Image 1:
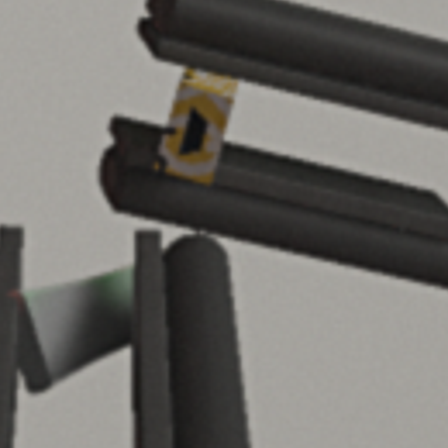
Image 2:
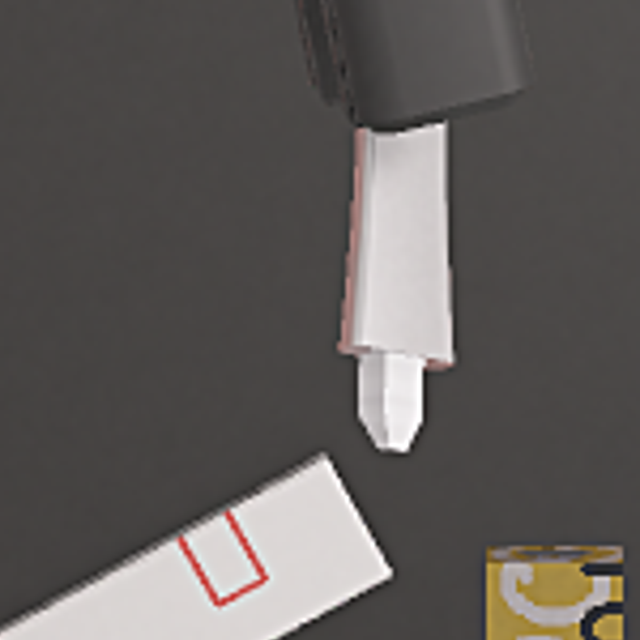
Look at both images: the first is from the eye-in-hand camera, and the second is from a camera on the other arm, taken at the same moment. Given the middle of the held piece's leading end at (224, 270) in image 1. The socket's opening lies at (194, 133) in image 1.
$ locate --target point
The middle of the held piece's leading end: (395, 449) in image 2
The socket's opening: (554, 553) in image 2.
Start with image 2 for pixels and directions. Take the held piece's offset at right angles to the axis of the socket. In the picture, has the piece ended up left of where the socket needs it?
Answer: Yes
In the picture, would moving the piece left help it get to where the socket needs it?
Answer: No
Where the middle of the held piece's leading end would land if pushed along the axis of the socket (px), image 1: (228, 249)
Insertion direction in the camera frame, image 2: [0.00, 1.00, 0.01]
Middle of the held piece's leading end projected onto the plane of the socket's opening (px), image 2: (395, 572)
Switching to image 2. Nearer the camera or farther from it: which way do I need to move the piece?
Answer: Farther from it.
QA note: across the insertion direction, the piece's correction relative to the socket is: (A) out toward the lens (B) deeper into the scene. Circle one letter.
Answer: B
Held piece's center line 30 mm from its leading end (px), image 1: (71, 325)
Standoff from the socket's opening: 7.4 mm
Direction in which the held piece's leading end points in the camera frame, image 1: [0.45, 0.08, 0.89]
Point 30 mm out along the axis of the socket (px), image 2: (554, 73)
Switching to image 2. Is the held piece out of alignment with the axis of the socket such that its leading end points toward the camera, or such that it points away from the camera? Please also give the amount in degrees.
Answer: Toward, 21°
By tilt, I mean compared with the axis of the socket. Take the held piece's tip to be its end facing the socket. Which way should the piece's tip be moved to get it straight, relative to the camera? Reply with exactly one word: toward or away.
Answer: away
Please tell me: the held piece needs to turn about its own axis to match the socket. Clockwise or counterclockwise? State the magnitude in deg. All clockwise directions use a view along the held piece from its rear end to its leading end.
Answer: Clockwise, 38°
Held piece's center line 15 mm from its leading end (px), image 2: (400, 212)
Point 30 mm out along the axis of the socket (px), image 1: (171, 210)
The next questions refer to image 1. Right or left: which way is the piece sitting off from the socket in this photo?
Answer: right
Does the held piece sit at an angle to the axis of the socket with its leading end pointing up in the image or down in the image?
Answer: Down
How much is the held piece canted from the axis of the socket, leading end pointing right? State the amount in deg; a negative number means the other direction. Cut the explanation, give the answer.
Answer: 21
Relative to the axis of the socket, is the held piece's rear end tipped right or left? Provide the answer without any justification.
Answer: Left
